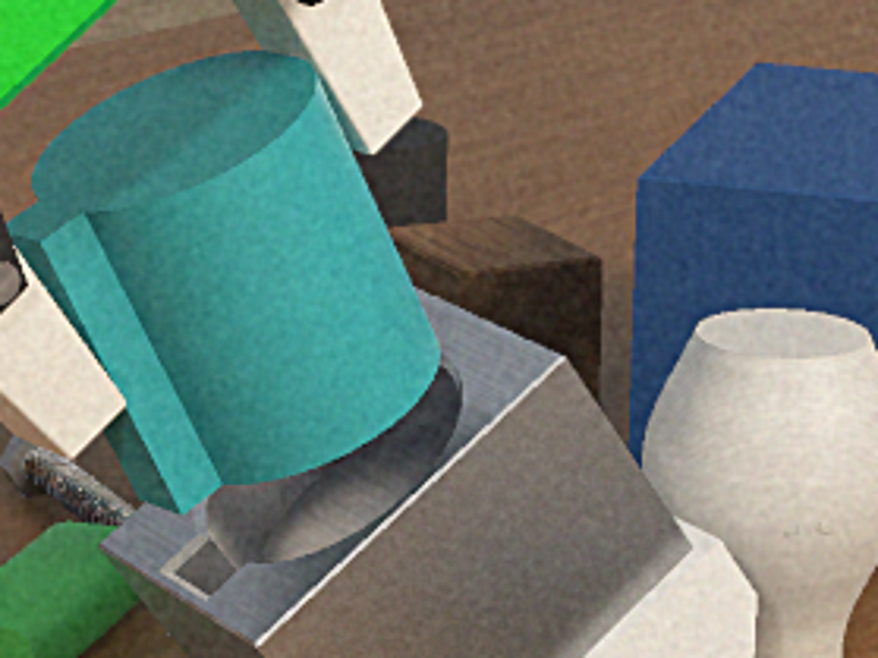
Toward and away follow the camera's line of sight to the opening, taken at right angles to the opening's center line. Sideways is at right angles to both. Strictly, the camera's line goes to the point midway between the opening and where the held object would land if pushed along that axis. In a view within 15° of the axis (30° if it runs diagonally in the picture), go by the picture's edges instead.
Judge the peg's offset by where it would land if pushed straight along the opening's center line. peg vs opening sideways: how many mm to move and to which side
1.6 mm, left
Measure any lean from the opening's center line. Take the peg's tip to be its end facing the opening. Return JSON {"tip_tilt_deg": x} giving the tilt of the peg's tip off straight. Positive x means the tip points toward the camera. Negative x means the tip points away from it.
{"tip_tilt_deg": 3}
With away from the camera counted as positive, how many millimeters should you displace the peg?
6.4 mm
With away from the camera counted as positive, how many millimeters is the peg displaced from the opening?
-6.4 mm
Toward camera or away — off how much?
6.4 mm toward the camera.
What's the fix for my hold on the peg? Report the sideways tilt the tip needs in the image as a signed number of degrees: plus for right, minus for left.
9°
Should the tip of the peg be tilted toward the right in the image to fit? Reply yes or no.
yes
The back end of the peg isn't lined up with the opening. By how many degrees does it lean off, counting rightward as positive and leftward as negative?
+9°
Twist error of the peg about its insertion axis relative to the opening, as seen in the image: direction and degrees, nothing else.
counterclockwise 7°
